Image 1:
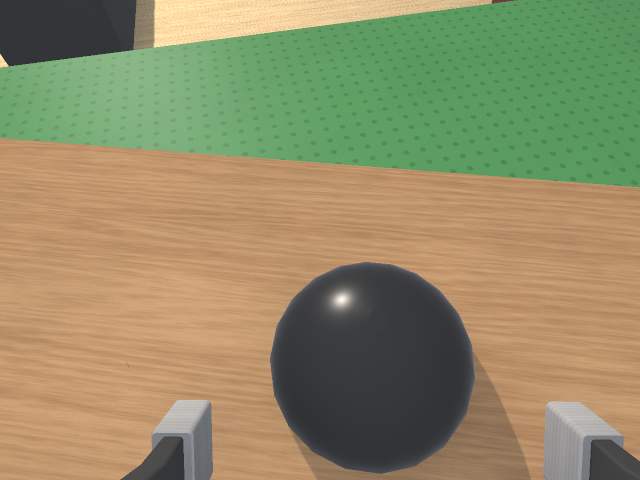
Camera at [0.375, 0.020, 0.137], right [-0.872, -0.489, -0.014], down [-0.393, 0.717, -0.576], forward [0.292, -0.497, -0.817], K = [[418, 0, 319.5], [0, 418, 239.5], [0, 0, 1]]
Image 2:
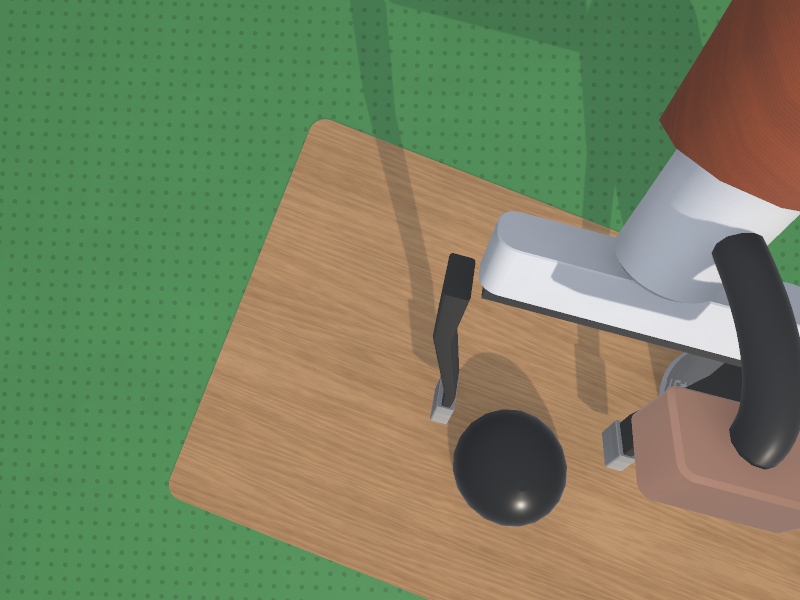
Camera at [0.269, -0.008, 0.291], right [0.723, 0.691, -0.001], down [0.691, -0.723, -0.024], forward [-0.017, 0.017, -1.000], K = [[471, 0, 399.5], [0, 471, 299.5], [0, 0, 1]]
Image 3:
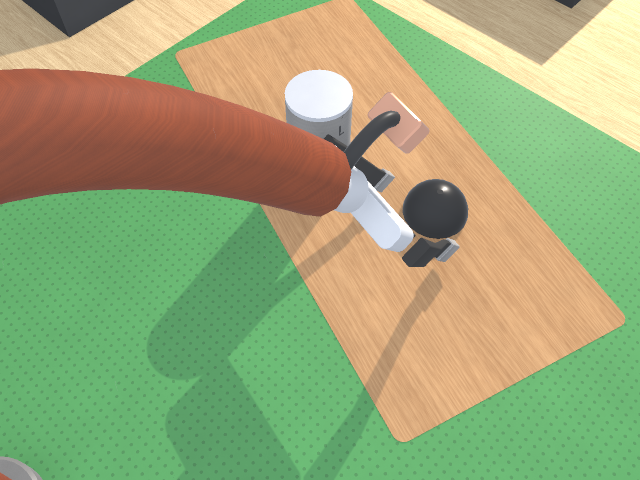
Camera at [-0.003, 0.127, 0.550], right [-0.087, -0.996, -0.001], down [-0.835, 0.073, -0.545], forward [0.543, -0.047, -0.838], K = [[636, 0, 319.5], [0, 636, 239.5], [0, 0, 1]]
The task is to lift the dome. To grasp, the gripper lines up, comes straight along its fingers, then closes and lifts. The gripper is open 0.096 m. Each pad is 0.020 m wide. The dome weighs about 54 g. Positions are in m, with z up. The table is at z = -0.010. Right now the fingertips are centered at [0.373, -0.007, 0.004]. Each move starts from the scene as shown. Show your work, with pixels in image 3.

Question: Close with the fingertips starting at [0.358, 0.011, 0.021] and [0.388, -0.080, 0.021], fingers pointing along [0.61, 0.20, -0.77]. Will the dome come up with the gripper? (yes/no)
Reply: Open fingertips: [403, 219] and [484, 189]
Their height above the table: 0.031 m
Way in: clear.
The fingers overlap it by 0.003 m from their tips.
They meet a corner or a slope.
That's too steep for friction to hold.
Answer: no

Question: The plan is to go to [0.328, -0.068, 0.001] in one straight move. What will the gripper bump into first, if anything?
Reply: Path of the gripper's tip: [416, 215] to [482, 248]
Height above the table: 0.014 m to 0.011 m
After 0.024 m, a finger hits the dome at [413, 188].
Answer: The dome
